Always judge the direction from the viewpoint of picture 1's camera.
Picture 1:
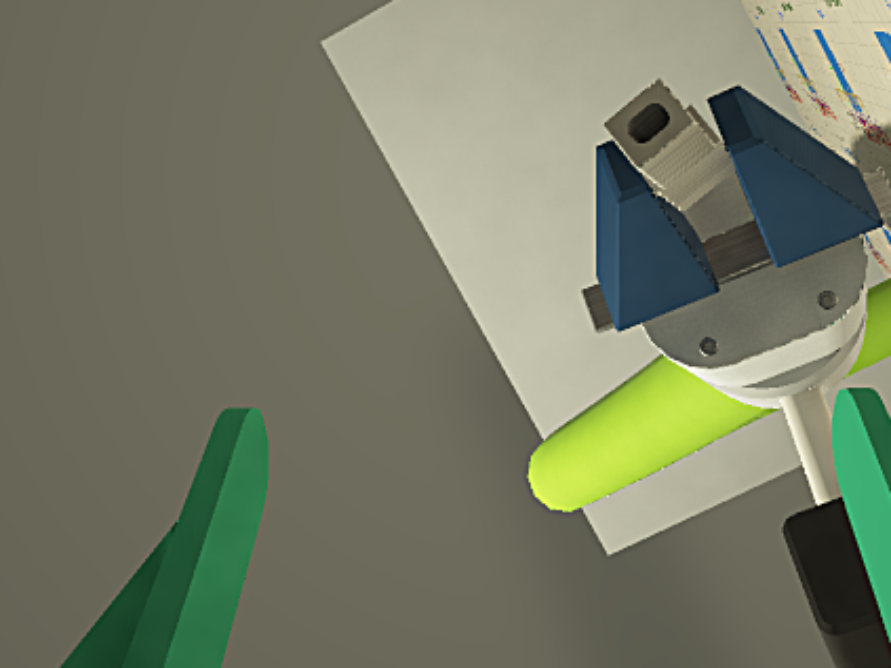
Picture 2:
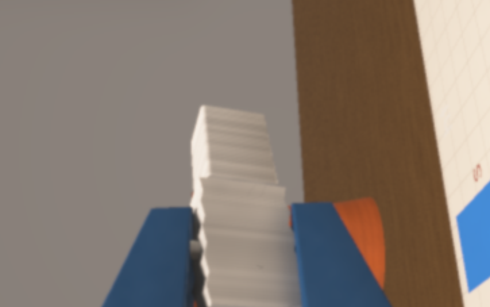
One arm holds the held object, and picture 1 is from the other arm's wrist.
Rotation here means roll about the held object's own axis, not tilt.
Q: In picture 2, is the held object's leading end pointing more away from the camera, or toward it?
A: away

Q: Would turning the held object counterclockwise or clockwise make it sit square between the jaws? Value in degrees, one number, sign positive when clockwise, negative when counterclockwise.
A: +16
